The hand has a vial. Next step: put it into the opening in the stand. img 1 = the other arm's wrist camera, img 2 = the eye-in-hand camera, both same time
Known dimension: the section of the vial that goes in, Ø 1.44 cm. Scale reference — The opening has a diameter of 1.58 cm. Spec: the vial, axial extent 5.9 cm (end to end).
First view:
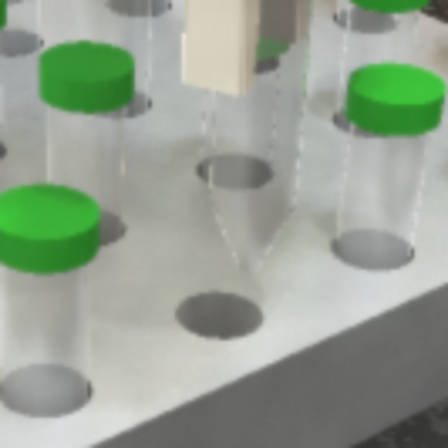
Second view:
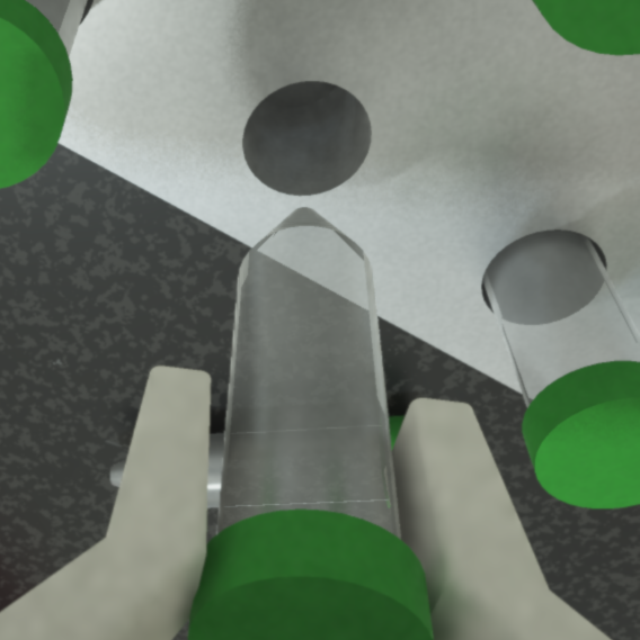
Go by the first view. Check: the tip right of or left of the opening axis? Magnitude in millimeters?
right, 4 mm

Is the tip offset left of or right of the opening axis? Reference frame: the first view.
right

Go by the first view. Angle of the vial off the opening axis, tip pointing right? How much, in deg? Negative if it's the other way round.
1

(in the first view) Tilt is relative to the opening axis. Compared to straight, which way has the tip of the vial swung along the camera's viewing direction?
Away from the camera

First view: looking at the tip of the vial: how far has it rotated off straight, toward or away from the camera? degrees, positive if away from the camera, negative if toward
+3°
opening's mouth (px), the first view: (219,315)
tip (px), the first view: (248,266)
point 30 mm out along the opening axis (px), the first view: (231,159)
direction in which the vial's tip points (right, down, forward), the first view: [-0.01, 0.71, 0.71]
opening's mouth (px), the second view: (306,140)
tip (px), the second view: (303,220)
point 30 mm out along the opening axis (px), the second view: (324,281)
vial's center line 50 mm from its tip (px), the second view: (307,553)
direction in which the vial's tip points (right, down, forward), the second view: [0.16, -0.63, 0.76]
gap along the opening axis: 11 mm
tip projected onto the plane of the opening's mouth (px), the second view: (298,173)
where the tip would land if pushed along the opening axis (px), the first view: (243,322)

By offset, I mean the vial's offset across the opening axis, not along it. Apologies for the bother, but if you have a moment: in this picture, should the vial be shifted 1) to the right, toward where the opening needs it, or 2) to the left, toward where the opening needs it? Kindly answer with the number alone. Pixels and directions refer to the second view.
1
